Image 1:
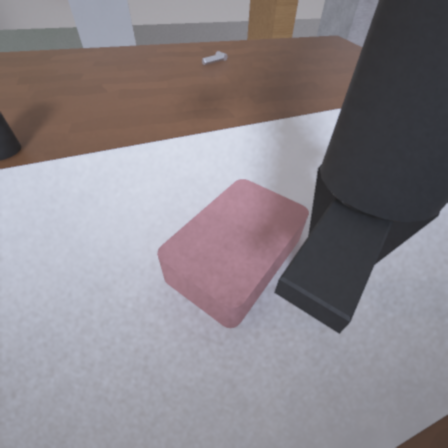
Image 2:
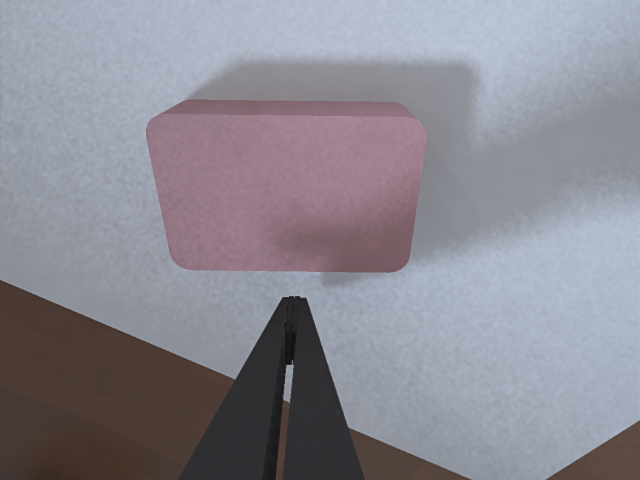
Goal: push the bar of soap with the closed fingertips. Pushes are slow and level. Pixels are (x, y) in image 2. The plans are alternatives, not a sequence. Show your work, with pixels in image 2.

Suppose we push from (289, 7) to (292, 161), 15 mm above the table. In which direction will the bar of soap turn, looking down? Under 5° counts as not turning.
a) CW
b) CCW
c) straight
Center of mass: (290, 187)
Looking along the push, its line passes 1 mm left of the center of mass.
That leaves almost no lever to turn it.
Answer: c

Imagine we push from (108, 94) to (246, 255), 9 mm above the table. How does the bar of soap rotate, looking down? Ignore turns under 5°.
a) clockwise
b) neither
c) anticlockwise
Center of mass: (290, 187)
Looking along the push, its line passes 33 mm right of the center of mass.
Pushing on the right turns it counterclockwise.
Answer: c

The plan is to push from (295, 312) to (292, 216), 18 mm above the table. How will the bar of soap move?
Center of mass: (290, 187)
Looking along the push, its line passes 1 mm right of the center of mass.
That leaves almost no lever to turn it.
Answer: It slides along with almost no turn.

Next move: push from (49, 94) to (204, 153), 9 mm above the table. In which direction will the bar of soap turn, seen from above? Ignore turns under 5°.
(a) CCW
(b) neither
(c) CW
Center of mass: (290, 187)
Looking along the push, its line passes 1 mm right of the center of mass.
That leaves almost no lever to turn it.
Answer: b

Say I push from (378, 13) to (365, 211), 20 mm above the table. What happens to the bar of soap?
Center of mass: (290, 187)
Looking along the push, its line passes 26 mm left of the center of mass.
Pushing on the left turns it clockwise.
Answer: It slides, and turns clockwise by about 35° (seen from above).

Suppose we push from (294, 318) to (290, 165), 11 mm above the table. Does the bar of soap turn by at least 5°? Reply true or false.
Center of mass: (290, 187)
The line of the push goes through the center of mass.
That leaves almost no lever to turn it.
Answer: false
